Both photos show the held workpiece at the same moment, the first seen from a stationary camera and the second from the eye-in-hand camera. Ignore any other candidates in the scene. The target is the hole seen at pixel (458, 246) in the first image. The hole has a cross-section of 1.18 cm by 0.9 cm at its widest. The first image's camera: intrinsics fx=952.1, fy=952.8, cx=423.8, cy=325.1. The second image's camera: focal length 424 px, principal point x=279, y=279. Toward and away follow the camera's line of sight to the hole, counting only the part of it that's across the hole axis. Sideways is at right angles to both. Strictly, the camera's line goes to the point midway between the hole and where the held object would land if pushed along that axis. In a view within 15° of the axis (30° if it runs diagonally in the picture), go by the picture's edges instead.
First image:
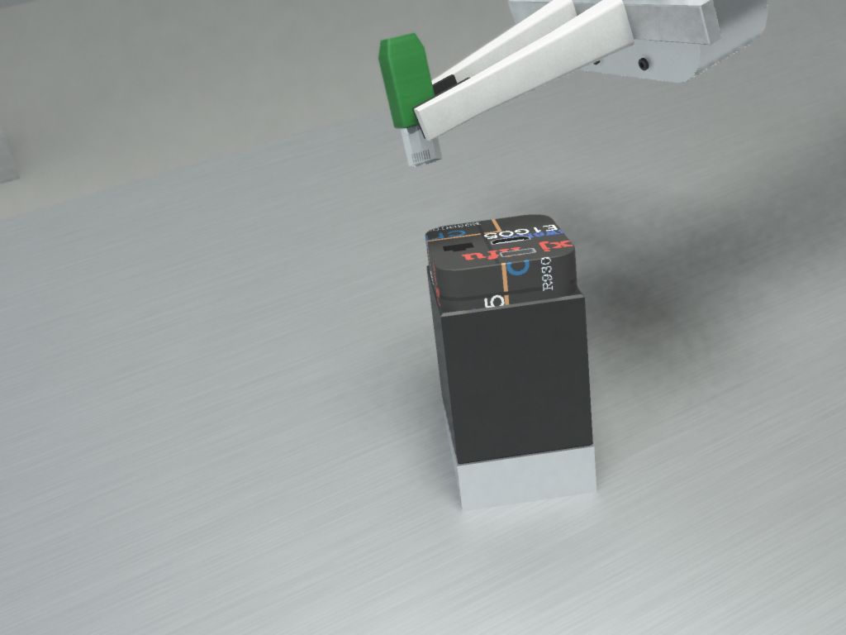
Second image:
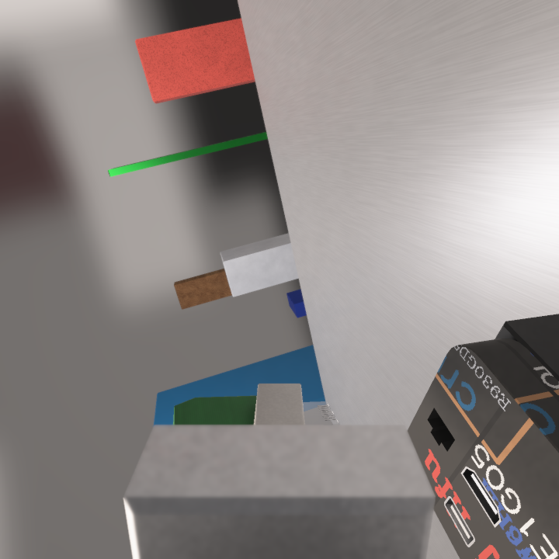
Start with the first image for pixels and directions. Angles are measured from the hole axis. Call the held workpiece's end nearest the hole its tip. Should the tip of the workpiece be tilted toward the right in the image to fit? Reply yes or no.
no

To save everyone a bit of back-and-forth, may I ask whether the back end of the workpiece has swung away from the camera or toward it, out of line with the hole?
Away

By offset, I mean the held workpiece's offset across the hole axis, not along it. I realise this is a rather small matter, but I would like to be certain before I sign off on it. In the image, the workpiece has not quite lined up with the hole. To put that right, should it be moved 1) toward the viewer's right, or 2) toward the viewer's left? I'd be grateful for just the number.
1

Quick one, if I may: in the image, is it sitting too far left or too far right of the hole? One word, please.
left

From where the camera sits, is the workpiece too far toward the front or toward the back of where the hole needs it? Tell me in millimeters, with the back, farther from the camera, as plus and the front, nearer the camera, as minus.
+1 mm

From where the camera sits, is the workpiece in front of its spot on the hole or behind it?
behind
